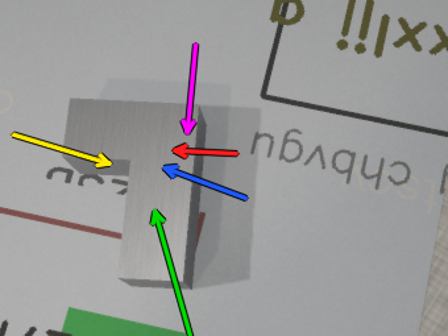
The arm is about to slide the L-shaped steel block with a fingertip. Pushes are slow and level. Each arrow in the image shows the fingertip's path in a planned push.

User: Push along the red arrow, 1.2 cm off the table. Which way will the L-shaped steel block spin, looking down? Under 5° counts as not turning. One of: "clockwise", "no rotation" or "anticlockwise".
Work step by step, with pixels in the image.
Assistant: The push goes from [236, 153] to [175, 150].
In the image, it goes mostly left.
The center of mass is at [149, 180].
The push's line passes above the center of mass.
Pushing left, above the center of mass, turns it counterclockwise.
Answer: anticlockwise
